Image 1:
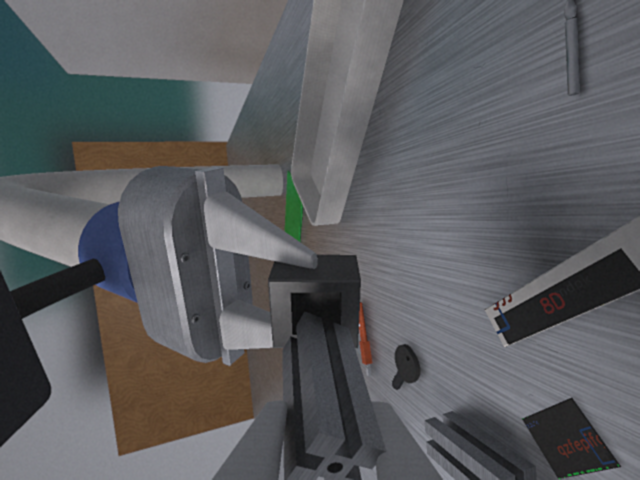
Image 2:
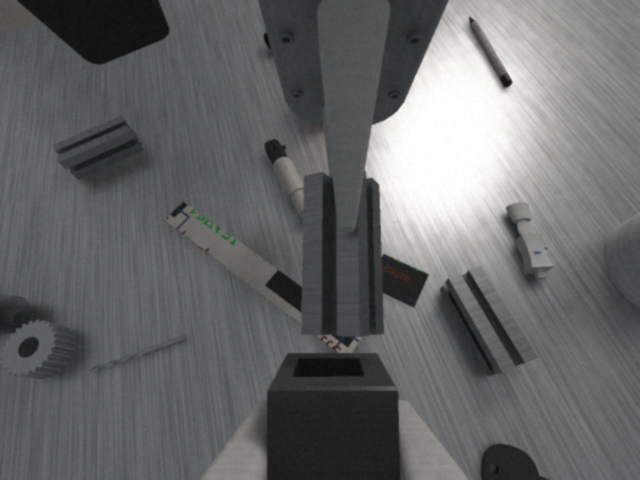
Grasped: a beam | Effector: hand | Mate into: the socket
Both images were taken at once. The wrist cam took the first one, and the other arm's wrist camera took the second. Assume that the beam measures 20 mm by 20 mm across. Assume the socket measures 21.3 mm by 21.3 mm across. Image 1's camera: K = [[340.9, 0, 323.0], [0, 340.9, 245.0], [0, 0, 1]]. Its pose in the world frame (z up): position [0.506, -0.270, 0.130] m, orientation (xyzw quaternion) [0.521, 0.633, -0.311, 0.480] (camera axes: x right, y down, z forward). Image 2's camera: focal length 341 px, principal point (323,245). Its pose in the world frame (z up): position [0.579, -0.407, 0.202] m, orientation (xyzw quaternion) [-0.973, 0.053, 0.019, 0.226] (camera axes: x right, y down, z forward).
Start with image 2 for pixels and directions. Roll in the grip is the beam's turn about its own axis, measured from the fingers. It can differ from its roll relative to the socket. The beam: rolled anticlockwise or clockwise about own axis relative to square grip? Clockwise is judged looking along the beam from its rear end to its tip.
Clockwise

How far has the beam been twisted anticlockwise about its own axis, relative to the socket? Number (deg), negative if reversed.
-28

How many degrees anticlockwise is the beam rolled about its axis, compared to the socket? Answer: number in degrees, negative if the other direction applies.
-28
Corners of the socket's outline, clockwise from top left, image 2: (298,358), (359,357), (365,376), (291,376)

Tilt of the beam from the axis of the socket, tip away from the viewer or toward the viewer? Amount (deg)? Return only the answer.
Toward, 8 degrees

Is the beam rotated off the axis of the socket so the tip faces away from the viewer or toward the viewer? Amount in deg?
Toward, 8 degrees
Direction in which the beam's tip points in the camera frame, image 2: [0.00, 0.98, -0.20]
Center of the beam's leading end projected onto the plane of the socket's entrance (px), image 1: (316,324)
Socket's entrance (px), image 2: (328,366)
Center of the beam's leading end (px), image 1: (315,339)
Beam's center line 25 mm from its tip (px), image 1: (322,386)
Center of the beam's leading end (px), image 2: (344,334)
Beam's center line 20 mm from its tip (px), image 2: (343,272)
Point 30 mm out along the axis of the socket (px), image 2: (327,272)
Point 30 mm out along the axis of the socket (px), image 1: (313,363)
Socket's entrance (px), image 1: (316,314)
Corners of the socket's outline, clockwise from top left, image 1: (290,292), (341,292), (340,335), (292,334)
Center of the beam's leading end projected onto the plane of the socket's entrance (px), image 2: (344,366)

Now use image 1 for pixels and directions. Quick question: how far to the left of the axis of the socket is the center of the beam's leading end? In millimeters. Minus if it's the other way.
-0.3

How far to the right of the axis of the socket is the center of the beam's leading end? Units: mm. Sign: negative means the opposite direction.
0.3
